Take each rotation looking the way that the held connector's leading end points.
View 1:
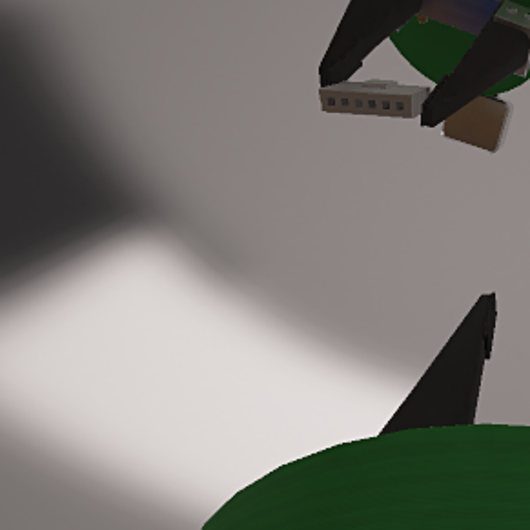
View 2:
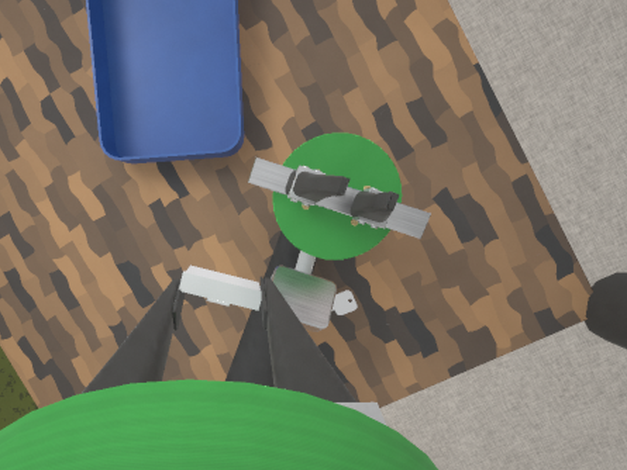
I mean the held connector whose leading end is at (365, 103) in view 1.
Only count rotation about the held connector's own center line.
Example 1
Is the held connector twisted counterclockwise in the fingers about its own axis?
no
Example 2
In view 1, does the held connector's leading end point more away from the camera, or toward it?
toward
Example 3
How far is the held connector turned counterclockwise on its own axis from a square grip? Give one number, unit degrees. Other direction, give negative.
-15.2
